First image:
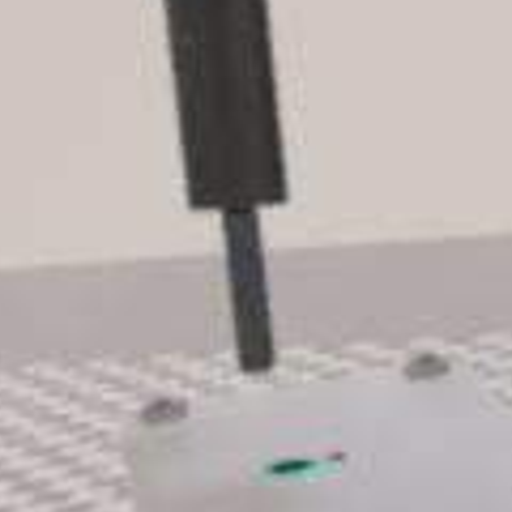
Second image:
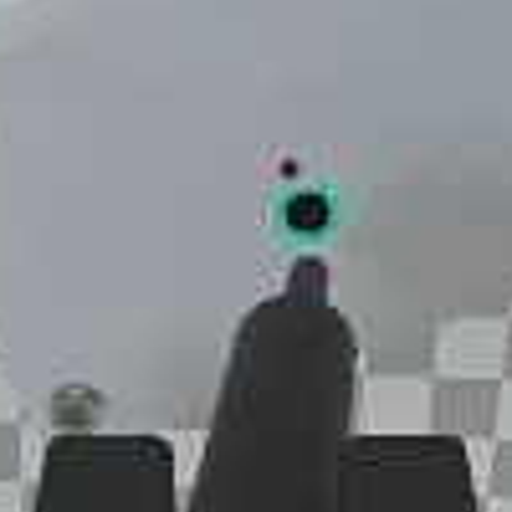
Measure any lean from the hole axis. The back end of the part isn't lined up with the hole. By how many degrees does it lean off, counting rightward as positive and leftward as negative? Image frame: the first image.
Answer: +3°
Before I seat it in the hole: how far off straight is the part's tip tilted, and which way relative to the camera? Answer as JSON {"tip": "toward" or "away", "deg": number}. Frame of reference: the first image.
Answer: {"tip": "toward", "deg": 5}
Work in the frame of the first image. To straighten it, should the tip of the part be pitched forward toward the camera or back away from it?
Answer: The tip should be pitched back away from the camera.
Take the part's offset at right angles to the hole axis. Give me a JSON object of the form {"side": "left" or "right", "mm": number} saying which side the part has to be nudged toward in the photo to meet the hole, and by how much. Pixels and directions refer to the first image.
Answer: {"side": "right", "mm": 1.7}
